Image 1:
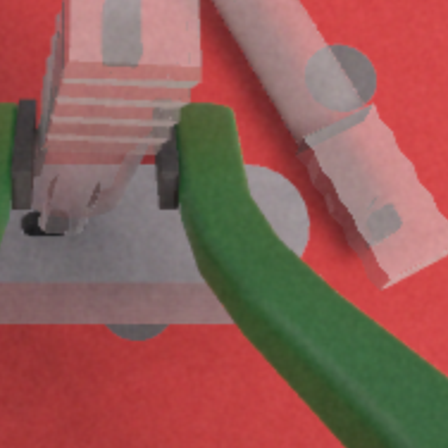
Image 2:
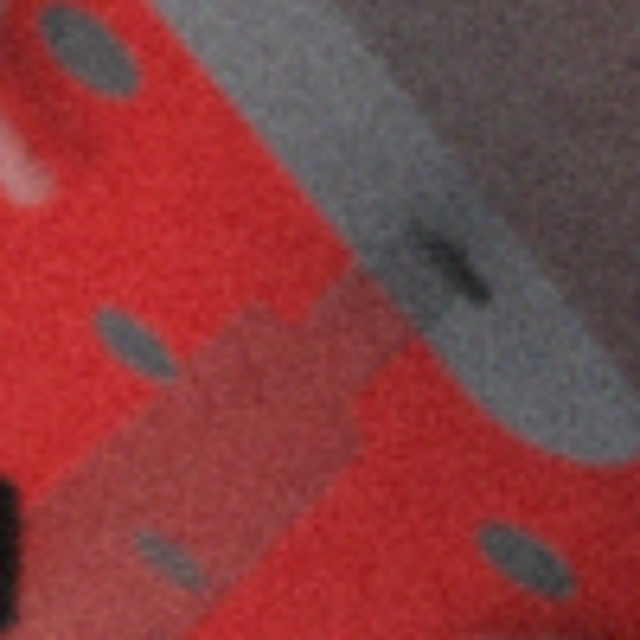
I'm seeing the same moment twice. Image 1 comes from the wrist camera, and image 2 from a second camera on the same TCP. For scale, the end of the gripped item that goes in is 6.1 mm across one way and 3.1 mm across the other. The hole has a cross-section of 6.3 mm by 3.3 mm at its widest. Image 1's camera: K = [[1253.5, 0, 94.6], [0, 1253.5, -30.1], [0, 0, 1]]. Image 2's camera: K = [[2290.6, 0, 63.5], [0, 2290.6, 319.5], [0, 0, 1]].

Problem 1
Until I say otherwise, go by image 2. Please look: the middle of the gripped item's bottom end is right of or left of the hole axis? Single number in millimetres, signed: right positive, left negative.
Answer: -2.0
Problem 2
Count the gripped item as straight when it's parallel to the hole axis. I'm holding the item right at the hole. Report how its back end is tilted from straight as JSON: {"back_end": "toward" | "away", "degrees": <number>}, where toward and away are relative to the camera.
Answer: {"back_end": "toward", "degrees": 3.4}
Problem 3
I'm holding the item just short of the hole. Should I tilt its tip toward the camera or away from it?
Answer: Toward the camera.
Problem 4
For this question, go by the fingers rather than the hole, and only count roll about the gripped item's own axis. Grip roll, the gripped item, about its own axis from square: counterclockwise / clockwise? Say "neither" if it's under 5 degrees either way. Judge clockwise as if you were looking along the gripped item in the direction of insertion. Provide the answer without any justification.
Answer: neither
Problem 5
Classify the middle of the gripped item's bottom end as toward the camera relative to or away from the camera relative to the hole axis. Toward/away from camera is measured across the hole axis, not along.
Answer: Toward
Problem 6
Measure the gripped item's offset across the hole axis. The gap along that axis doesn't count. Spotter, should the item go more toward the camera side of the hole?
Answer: No
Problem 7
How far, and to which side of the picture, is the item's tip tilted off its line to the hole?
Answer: 6.0° to the right
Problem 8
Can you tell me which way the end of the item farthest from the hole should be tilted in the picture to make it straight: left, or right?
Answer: Right
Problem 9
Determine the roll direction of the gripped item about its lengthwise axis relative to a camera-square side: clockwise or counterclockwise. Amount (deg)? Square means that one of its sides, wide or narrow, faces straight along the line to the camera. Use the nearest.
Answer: Hard to tell from this view: somewhere between 32.0 degrees clockwise and 0.0 degrees. A closer look or another angle would help.
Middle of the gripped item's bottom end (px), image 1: (61, 222)
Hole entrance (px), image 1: (45, 223)
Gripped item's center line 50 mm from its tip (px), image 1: (112, 87)
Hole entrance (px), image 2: (455, 273)
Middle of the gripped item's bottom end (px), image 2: (432, 253)
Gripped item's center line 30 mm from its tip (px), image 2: (132, 551)
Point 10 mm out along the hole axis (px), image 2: (372, 380)
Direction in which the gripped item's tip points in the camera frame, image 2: [0.66, -0.60, 0.44]
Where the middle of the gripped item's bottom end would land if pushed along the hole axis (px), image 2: (436, 248)
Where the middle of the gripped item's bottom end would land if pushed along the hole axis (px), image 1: (62, 223)
